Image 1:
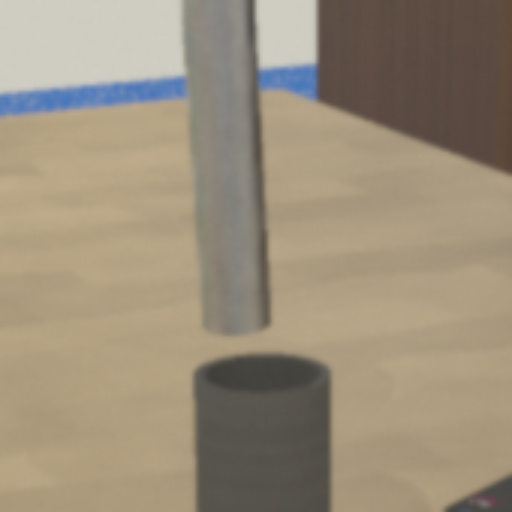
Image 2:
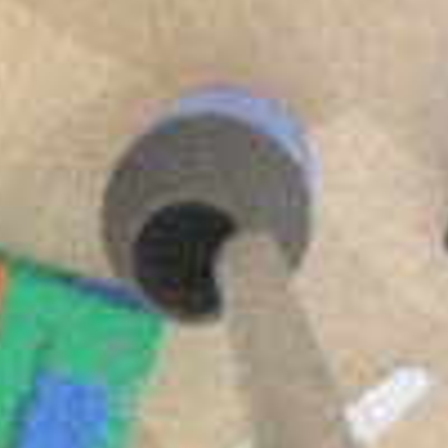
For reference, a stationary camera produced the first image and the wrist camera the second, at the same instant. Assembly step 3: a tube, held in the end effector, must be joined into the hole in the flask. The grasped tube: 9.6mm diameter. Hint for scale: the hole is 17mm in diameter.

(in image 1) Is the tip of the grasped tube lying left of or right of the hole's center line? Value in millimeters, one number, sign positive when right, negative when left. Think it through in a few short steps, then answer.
Tip at (237, 323), hole at (262, 373)
Gap along the axis ≈ 9.7 mm
Pushed straight in, it lands at (238, 392)
Its miss has a component of 24.3 px left
Scale that way ≈ 7.1 px/mm
Offset = 24.3 / 7.1 = 3.4 mm
=> -3.4
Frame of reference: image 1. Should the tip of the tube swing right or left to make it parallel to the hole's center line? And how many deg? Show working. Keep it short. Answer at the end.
Tip at (237, 323)
30 mm back along its center line: (223, 101)
If it were straight, that would be at (233, 96)
The difference has a component of 9.6 px left
At about 7.69 px/mm, that's 9.6 / 7.69 = 1.2 mm
Its back end leans asin(1.2 / 30) = 2° that way, so its tip points right
=> 2° left
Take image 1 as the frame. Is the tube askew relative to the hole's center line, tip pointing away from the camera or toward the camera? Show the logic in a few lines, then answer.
If it were straight, the tube would be seen about 74° from end-on
It's seen about 69° from end-on
Its back end leans 74 - 69 = 5° toward the camera, so its tip points away from the camera
=> Away
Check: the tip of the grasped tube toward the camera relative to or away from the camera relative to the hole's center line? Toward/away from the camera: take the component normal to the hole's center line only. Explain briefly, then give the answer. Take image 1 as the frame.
Tip at (237, 323), hole at (262, 373)
Gap along the axis ≈ 9.7 mm
Pushed straight in, it lands at (238, 392)
Its miss has a component of 18.3 px toward the camera
Scale that way ≈ 2.18 px/mm
Offset = 18.3 / 2.18 = 8.4 mm
=> Toward
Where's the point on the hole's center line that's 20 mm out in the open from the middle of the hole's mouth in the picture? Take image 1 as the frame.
(260, 232)
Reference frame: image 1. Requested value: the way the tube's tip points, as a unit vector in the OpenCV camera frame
[0.06, 0.85, 0.52]
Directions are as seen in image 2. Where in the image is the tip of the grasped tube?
(250, 265)
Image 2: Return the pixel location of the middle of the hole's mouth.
(190, 259)
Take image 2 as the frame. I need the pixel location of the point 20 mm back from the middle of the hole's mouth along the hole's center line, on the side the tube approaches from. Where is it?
(179, 287)
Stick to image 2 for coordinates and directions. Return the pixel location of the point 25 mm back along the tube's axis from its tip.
(261, 302)
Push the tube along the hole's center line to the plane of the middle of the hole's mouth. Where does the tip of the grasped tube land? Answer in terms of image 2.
(253, 253)
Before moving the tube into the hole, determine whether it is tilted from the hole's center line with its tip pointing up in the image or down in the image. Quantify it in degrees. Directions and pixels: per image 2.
0°
